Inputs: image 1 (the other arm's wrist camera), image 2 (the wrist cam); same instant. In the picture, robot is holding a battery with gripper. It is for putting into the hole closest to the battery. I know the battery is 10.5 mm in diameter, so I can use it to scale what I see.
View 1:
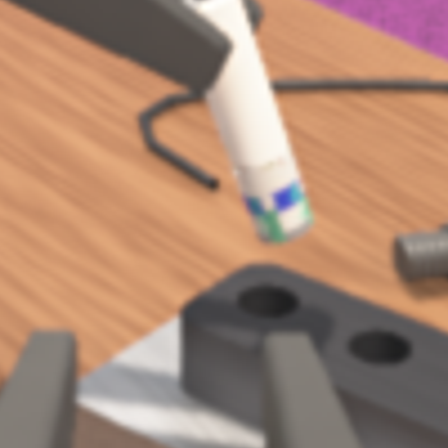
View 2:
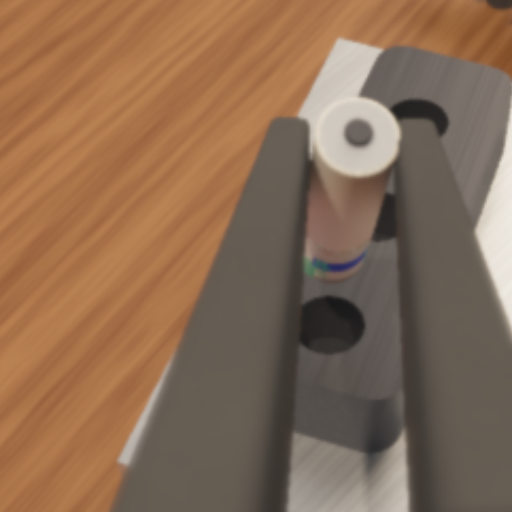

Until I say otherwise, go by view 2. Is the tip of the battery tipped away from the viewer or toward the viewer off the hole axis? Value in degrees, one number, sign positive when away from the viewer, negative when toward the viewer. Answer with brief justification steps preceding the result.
If it were straight, the battery would be seen about 39° from end-on
It's seen about 19° from end-on
Its back end leans 39 - 19 = 20° toward the viewer, so its tip points away from the viewer
=> 20
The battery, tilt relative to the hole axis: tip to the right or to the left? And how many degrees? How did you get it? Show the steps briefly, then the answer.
Tip at (331, 251)
30 mm back along its center line: (348, 178)
If it were straight, that would be at (334, 113)
The difference has a component of 15.0 px to the right
At about 7.46 px/mm, that's 15.0 / 7.46 = 2.0 mm
Its back end leans asin(2.0 / 30) = 4° that way, so its tip points to the left
=> 4 deg left
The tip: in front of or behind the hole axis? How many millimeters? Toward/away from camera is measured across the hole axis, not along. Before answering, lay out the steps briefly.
View 2: tip at (331, 251), hole at (328, 324)
View 1: tip at (285, 230), hole at (268, 301)
Let g be the gap along the axis, d the offset away from view 2's camera, and s the offset to the right in view 2
s ≈ 0.1 mm
In view 2 it looks 11.1 mm out along the axis: 0.59 g + 0.81 d = 11.1
In view 1 it looks 12.6 mm out along the axis: 0.86 g - 0.15 d - 0.49 s = 12.6
Solving: g = 15.2 mm, d = 2.7 mm
=> 2.7 mm behind
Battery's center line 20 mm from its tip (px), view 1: (250, 129)
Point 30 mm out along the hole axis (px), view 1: (274, 151)
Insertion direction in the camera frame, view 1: [-0.04, 0.80, 0.59]
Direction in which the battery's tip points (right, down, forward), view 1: [0.31, 0.79, 0.53]
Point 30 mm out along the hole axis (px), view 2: (331, 201)
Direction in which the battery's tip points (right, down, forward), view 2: [-0.15, 0.35, 0.93]
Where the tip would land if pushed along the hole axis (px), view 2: (329, 310)
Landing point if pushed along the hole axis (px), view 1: (282, 304)
